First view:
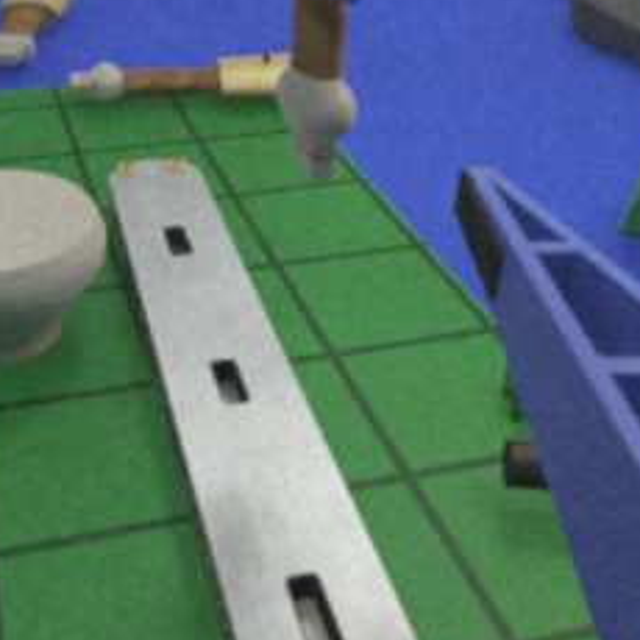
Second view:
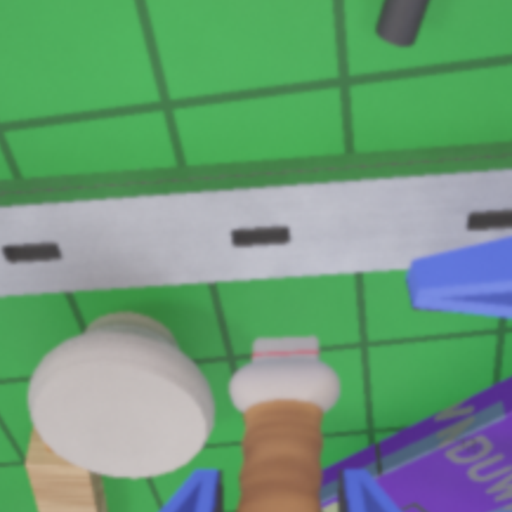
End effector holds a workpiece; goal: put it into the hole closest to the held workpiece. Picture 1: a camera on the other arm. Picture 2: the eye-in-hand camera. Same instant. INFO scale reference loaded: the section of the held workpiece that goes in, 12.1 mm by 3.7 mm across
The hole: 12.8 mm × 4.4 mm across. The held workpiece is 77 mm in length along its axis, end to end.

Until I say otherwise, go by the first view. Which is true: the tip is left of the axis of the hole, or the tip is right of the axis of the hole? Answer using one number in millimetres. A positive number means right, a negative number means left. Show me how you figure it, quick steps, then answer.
Tip at [311, 166], hole at [229, 381]
Gap along the axis ≈ 47.5 mm
Pushed straight in, it lands at [296, 394]
Its miss has a component of 68.1 px right
Scale that way ≈ 5.31 px/mm
Offset = 68.1 / 5.31 = 12.8 mm
=> 12.8
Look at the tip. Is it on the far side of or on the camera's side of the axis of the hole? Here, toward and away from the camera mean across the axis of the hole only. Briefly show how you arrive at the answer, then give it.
The first view: tip at [311, 166], hole at [229, 381]
The second view: tip at [286, 344], hole at [260, 236]
Let g be the gap along the axis, d the offset away from the first view's camera, and s the offset to the right in the first view
s ≈ 12.8 mm
In the first view it looks 35.1 mm out along the axis: 0.79 g + 0.62 d - 0.03 s = 35.1
In the second view it looks 5.2 mm across the axis (right is positive): -0.98 d + 0.17 s = 5.2
Solving: g = 47.3 mm, d = -3.1 mm
=> Camera's side
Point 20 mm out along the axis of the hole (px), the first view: [231, 293]
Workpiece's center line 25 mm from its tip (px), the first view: [319, 16]
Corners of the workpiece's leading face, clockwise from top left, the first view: [291, 154], [310, 152], [333, 179], [312, 181]
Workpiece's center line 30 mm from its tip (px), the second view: [281, 470]
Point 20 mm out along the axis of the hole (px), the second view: [260, 295]
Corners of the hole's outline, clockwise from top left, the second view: [232, 230], [287, 226], [288, 242], [234, 246]
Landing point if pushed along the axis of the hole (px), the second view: [284, 191]
